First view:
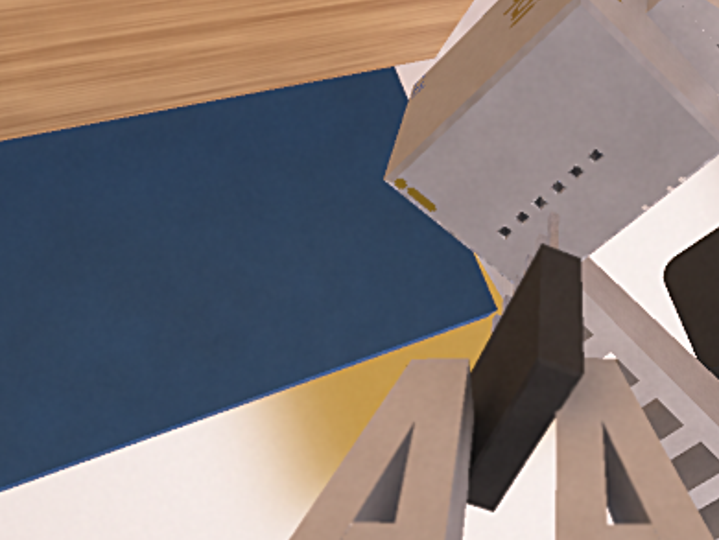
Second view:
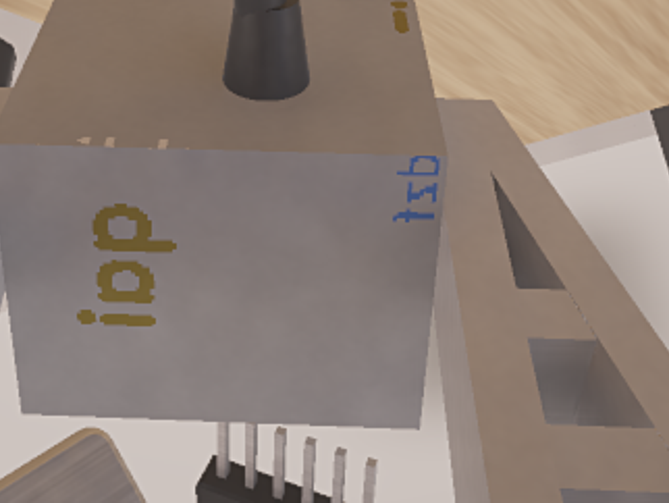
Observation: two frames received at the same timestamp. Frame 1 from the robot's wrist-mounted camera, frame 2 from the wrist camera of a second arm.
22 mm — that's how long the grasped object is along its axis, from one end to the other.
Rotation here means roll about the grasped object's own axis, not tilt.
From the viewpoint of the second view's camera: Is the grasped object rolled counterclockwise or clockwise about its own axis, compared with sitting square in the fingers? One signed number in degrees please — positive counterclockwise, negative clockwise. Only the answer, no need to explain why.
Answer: +25.6

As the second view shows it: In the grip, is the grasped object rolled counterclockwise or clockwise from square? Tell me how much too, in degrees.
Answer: counterclockwise, 25.6°

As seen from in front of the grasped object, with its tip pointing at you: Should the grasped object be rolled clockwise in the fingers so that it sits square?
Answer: yes

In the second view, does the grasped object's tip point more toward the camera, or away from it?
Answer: toward

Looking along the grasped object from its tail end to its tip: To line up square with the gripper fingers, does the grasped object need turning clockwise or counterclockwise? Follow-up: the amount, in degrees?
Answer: counterclockwise, 25.6°
